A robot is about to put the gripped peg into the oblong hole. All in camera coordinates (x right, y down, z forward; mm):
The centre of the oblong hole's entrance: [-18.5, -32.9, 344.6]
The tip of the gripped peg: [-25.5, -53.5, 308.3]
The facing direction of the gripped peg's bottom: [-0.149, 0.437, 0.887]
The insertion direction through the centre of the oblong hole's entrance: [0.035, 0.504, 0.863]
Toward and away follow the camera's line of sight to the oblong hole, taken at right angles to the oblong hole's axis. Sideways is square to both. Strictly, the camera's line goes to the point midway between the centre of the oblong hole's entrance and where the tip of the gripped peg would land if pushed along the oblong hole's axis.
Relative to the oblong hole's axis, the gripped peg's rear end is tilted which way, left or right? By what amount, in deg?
right, 10°
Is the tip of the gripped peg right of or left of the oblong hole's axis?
left
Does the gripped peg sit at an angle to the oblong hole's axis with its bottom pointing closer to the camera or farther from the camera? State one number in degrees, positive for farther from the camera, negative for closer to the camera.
6
